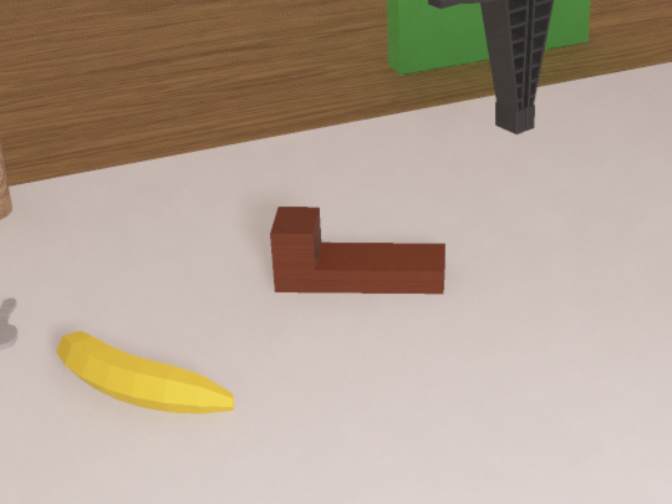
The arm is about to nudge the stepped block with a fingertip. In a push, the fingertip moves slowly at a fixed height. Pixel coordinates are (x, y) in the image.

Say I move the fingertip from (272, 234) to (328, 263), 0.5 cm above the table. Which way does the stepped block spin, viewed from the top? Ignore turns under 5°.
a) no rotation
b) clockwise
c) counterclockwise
c
